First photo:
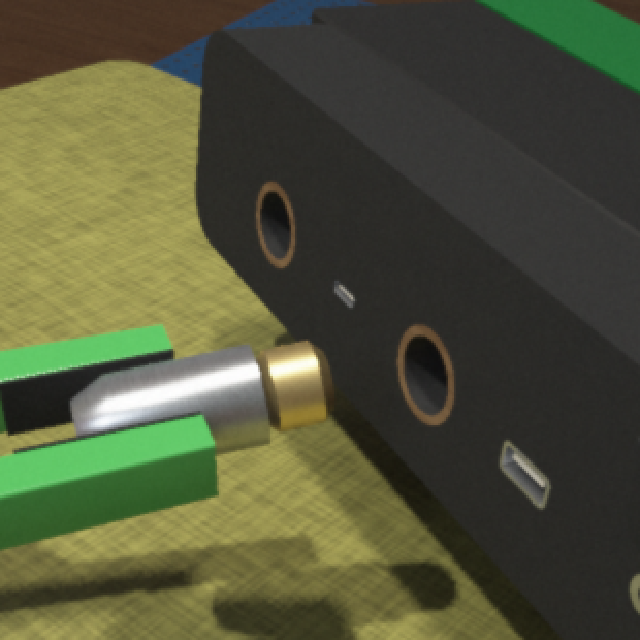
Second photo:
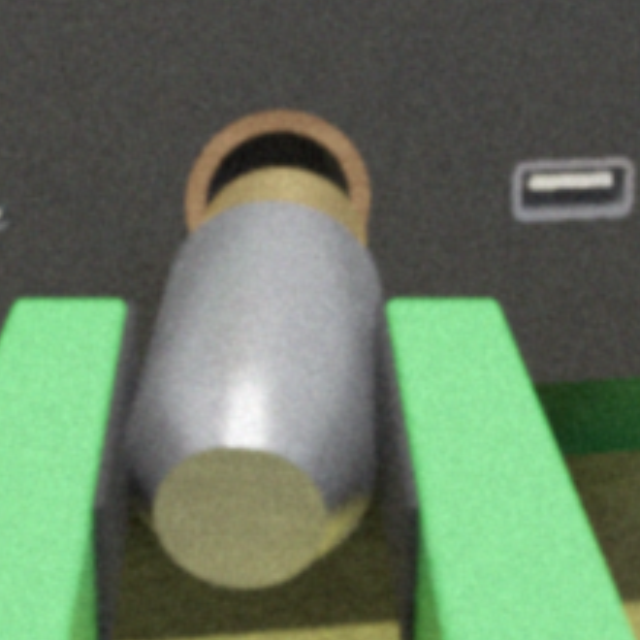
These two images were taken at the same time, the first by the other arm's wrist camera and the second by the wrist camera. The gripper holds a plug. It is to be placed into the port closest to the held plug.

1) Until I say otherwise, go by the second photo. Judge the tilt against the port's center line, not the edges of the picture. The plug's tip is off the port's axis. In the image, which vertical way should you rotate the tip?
Down

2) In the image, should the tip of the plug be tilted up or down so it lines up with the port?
down

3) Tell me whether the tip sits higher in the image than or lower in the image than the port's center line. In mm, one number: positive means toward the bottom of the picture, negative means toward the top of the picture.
-1.7

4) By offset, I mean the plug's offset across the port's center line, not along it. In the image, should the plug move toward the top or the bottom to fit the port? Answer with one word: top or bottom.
bottom

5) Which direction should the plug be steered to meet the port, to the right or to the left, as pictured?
It should be steered to the right.

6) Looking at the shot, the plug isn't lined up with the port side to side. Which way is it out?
Left

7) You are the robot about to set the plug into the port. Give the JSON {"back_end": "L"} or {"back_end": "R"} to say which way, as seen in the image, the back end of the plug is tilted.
{"back_end": "L"}

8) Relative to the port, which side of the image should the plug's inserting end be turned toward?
Left

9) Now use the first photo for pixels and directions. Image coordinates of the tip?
(327, 379)

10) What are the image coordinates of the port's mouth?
(425, 375)

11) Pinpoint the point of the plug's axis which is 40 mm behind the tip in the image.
(127, 422)

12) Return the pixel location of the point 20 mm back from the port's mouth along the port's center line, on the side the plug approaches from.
(340, 393)

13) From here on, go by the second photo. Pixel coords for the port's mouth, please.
(278, 202)

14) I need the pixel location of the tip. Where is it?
(284, 234)

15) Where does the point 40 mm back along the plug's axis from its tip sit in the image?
(250, 448)

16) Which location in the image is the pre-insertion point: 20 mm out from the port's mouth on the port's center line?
(310, 245)

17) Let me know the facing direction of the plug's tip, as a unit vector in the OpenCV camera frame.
[0.08, -0.45, 0.89]

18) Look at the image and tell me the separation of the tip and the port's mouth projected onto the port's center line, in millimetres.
21.6 mm

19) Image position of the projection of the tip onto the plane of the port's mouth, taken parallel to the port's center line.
(252, 188)

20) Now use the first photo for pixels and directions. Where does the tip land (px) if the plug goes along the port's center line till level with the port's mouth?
(419, 360)

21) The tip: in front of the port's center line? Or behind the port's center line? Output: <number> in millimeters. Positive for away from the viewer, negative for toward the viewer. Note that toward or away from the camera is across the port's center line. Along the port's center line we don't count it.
1.3

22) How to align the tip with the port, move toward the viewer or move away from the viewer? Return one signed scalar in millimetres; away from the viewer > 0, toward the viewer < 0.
-1.3
